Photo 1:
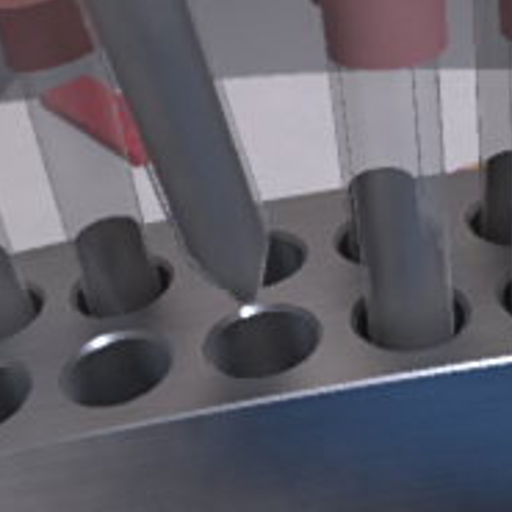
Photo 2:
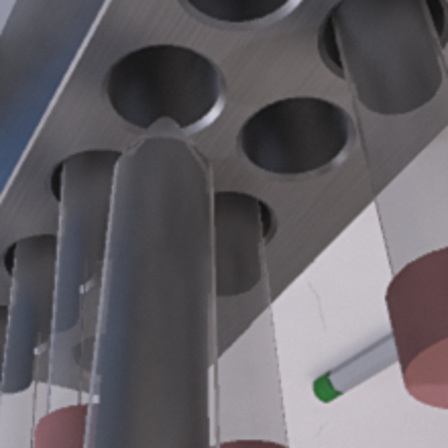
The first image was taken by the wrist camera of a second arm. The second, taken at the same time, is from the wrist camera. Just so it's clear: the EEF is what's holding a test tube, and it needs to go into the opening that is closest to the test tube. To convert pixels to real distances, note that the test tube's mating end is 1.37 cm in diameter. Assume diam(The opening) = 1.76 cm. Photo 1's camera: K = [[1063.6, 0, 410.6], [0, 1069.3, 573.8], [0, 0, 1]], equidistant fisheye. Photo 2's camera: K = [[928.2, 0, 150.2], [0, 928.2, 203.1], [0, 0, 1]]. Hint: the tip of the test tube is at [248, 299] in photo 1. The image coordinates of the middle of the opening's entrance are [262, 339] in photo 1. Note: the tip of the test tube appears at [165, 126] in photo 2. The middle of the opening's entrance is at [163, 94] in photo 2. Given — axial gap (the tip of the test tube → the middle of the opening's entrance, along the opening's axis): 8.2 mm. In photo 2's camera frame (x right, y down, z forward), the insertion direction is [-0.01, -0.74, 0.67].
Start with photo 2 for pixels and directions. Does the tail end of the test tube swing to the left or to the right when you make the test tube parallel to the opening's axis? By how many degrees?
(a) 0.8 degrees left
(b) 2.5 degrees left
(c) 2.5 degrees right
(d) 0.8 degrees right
c
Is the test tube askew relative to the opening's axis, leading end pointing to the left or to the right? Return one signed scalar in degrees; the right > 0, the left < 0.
2.5
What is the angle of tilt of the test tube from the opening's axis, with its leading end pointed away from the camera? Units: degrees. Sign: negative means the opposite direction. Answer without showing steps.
8.9
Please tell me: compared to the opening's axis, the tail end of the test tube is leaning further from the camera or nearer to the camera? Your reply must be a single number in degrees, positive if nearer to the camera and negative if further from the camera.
8.9
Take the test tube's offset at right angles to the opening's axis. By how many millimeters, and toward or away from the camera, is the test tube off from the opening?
0.8 mm toward the camera.
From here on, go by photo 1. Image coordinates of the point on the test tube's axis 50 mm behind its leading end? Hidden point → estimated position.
[143, 22]
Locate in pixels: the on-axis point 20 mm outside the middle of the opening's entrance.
[240, 233]
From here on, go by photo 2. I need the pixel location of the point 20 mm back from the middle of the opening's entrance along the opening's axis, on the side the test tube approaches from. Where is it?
[167, 188]
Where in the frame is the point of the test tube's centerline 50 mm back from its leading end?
[154, 393]
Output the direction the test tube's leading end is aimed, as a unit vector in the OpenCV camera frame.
[0.04, -0.63, 0.77]
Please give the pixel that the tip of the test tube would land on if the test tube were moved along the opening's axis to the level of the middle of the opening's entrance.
[164, 89]
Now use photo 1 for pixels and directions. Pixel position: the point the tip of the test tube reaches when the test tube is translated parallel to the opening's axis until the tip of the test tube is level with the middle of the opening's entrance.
[257, 341]
